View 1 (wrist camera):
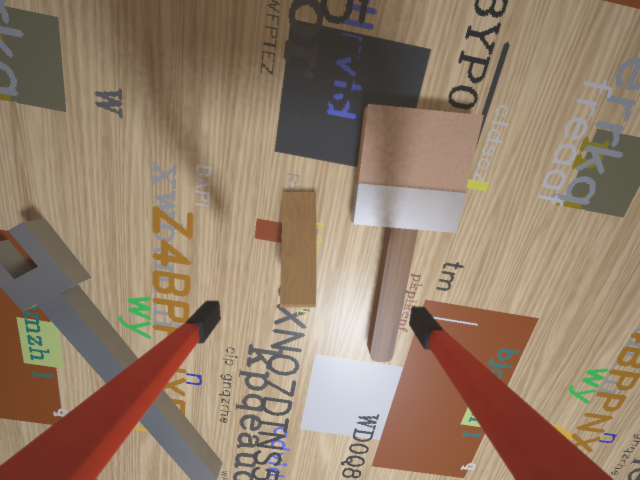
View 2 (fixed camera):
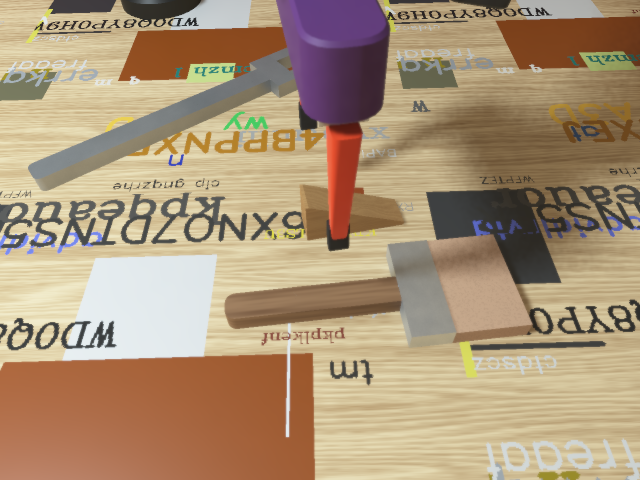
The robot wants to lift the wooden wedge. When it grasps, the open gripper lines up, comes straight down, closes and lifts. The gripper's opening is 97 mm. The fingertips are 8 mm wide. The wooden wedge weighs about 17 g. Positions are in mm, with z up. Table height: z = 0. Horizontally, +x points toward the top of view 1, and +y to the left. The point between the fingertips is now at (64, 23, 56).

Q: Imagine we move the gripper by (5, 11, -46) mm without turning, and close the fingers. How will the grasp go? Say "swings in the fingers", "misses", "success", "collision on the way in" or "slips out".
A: success

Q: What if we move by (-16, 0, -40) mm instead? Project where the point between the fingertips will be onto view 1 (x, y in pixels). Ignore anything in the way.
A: (316, 301)

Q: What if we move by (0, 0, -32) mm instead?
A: (316, 285)

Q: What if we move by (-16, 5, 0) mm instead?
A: (305, 340)

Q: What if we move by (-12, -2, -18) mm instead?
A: (318, 313)

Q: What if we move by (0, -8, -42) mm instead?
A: (327, 279)

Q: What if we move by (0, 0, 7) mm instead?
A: (315, 321)
